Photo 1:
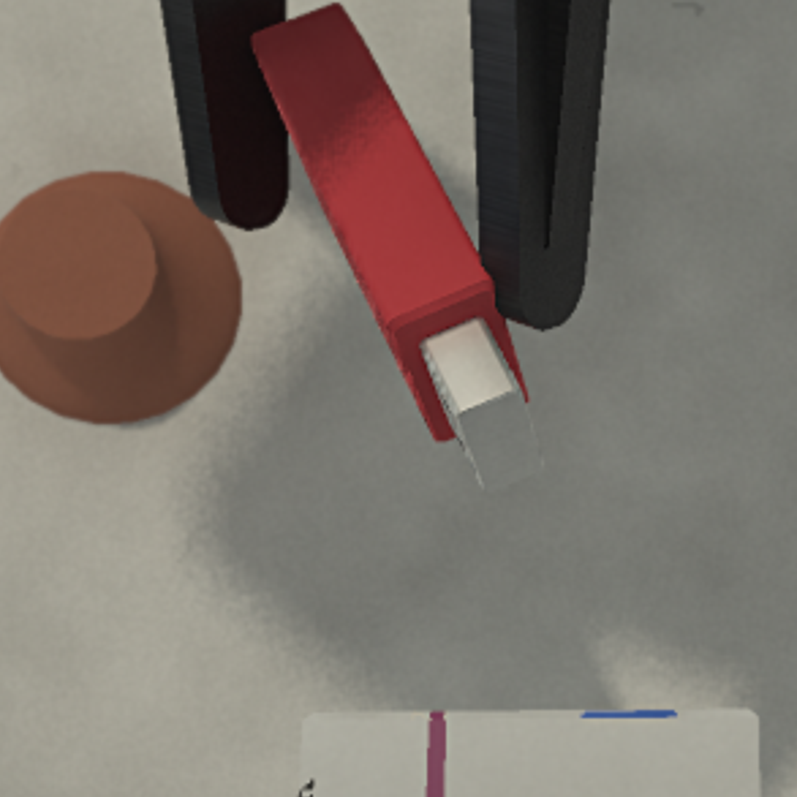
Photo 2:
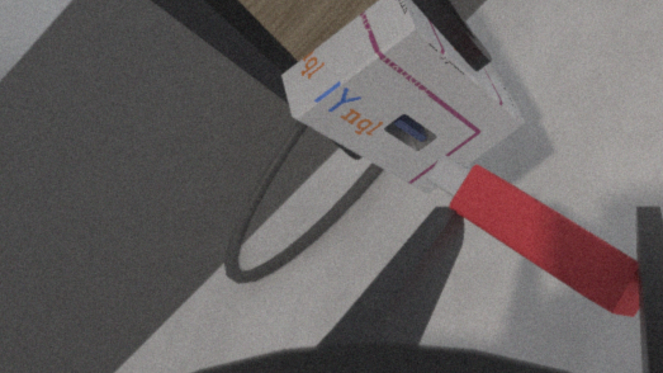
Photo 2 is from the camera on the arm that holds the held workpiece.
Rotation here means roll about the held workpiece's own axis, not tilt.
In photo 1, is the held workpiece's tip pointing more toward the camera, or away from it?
toward
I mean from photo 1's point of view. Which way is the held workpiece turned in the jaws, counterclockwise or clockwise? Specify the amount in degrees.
clockwise, 24 degrees
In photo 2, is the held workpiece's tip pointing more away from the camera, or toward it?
away
